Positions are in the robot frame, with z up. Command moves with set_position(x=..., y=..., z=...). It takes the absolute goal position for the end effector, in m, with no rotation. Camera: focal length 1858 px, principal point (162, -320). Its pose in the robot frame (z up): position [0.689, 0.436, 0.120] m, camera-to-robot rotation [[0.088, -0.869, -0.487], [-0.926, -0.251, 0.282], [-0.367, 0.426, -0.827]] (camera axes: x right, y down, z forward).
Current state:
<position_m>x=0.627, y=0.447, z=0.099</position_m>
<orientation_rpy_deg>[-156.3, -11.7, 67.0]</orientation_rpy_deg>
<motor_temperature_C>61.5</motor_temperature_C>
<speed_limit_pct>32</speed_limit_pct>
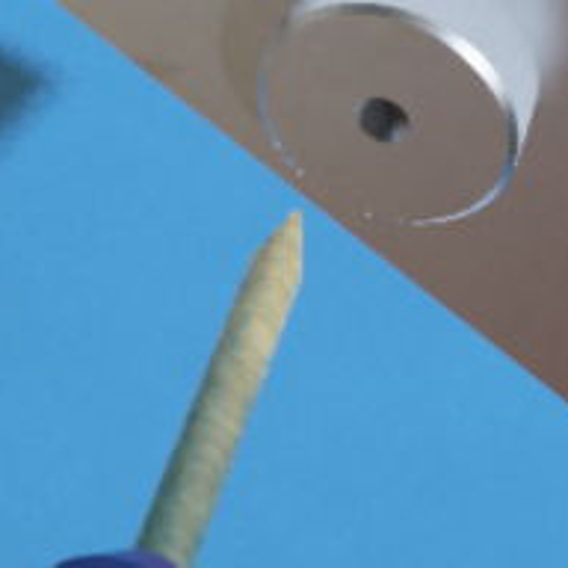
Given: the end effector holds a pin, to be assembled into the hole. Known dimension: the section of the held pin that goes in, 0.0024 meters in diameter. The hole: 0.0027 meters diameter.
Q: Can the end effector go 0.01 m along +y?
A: set_position(x=0.627, y=0.457, z=0.099)
